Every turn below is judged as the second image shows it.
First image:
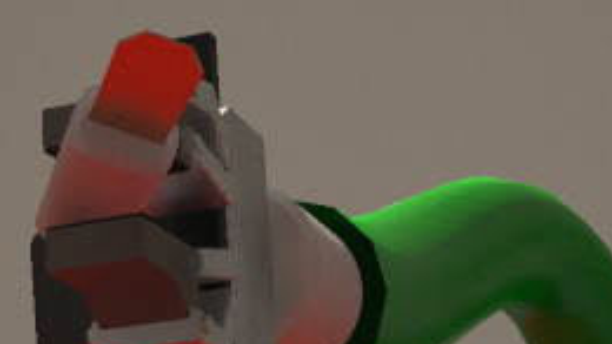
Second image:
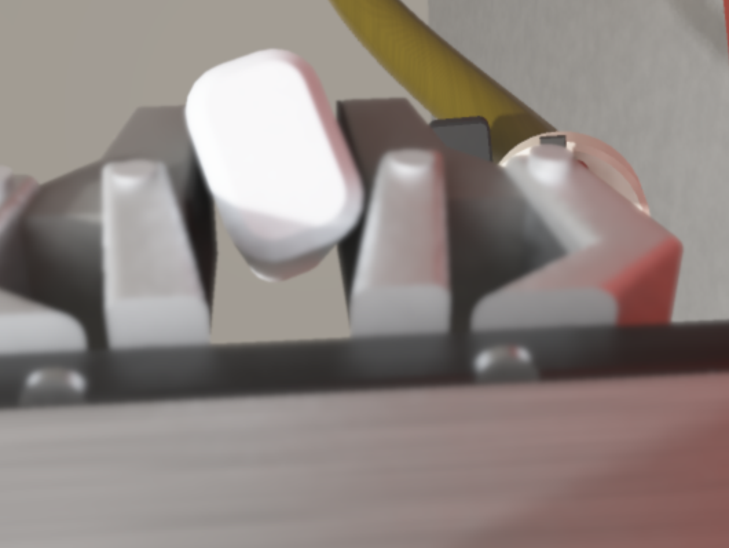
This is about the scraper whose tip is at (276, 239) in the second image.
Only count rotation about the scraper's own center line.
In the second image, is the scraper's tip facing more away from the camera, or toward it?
Away
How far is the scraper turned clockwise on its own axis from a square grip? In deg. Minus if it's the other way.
-18
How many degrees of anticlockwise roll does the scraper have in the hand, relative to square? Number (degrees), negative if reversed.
18
